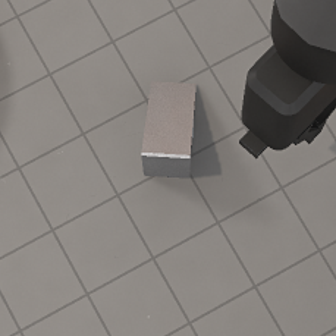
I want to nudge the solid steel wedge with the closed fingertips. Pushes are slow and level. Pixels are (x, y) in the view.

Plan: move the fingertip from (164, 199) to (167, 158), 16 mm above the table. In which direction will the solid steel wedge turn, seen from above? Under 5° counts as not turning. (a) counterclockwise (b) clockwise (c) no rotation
c
